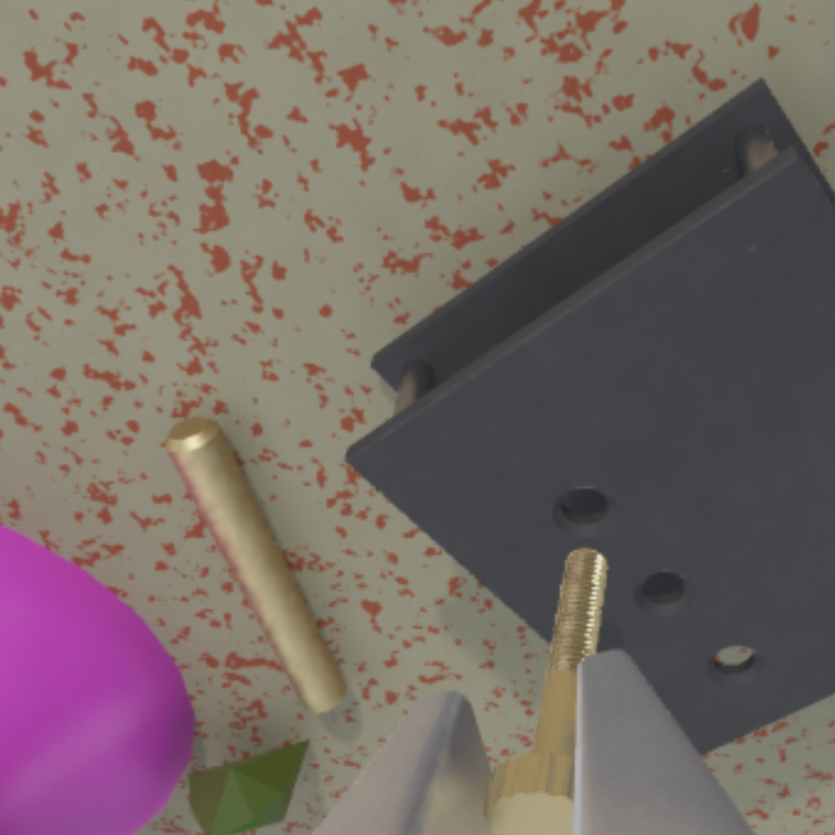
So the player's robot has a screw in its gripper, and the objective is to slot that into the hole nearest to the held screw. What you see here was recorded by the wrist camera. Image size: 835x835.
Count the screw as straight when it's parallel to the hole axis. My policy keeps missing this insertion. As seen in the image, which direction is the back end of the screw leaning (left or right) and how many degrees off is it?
Left, 7 degrees
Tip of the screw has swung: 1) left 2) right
2
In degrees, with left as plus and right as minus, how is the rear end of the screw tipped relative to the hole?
+7°
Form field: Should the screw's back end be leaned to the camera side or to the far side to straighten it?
The back end should be leaned 3° to the camera side.
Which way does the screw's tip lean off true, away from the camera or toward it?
Toward
